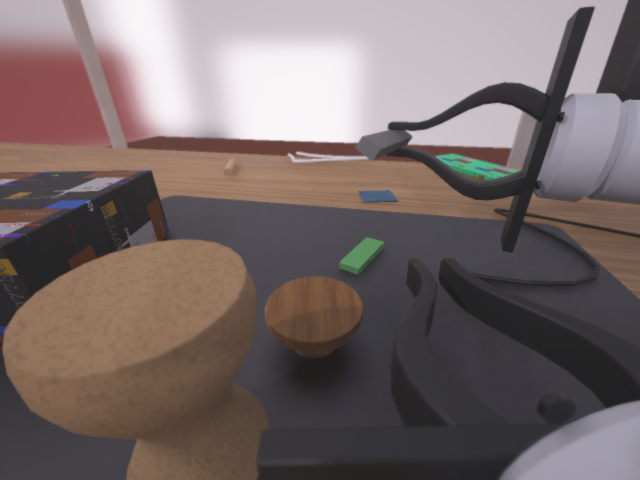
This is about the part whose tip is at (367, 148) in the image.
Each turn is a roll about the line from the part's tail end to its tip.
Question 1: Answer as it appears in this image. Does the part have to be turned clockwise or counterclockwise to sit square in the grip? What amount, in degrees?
31 deg counterclockwise

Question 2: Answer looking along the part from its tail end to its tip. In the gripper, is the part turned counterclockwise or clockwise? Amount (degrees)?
31 deg counterclockwise

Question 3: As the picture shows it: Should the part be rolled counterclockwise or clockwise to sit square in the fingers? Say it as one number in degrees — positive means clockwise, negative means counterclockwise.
-31

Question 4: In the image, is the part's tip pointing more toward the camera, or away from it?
Toward
